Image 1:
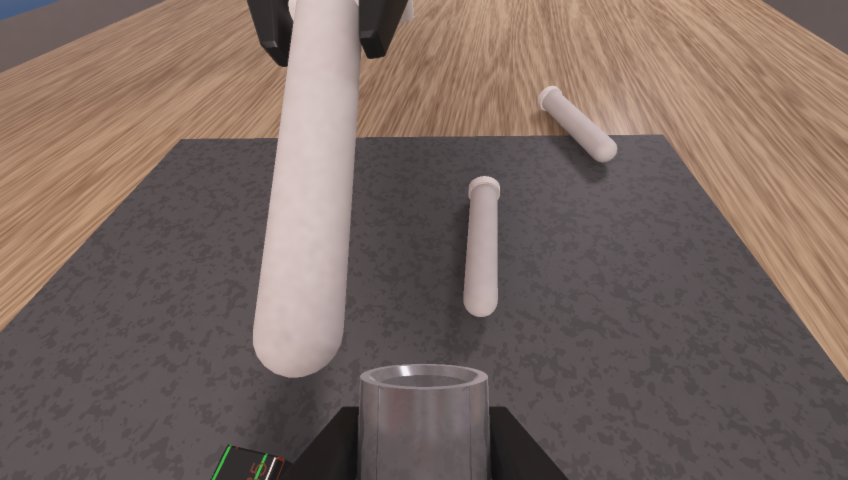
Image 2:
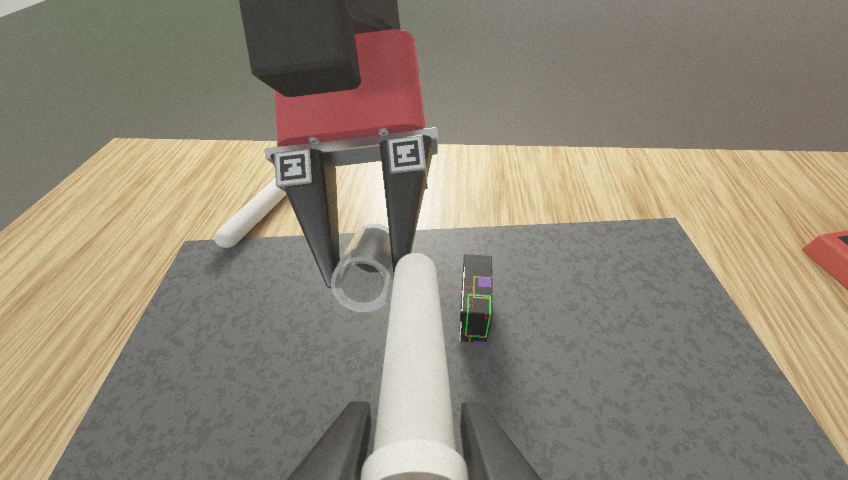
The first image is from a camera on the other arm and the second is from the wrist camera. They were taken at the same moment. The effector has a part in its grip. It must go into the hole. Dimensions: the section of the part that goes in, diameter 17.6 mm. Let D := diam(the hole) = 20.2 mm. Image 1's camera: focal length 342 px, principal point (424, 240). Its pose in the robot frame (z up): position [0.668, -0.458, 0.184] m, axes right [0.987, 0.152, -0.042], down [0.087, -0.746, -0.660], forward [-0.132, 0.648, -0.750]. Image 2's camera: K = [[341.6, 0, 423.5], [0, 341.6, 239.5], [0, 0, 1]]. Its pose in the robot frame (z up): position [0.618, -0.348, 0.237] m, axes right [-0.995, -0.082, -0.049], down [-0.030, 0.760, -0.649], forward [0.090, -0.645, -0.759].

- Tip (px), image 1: (295, 376)
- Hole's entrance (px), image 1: (423, 374)
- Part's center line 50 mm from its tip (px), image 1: (317, 153)
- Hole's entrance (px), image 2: (361, 285)
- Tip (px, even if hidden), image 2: (415, 264)
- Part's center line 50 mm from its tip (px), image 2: (415, 338)
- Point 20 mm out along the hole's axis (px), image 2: (353, 307)
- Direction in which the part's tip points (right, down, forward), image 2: [-0.02, -0.40, 0.92]
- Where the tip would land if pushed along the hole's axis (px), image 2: (415, 263)
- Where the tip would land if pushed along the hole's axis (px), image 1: (295, 382)
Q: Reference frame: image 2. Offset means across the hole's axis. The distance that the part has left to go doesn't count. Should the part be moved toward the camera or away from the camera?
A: away from the camera
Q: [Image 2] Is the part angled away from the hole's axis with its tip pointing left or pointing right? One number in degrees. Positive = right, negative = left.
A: -1
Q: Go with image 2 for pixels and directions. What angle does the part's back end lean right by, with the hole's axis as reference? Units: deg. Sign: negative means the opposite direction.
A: 1
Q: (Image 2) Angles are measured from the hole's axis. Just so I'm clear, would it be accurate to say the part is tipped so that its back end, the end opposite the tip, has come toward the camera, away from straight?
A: No
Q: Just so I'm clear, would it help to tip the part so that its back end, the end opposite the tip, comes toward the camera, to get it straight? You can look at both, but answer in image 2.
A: Yes
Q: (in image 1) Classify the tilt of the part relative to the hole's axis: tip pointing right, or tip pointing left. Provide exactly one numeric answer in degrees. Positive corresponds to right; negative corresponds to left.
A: -1
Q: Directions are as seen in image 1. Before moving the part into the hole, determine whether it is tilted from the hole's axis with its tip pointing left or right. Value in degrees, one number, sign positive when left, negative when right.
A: 1
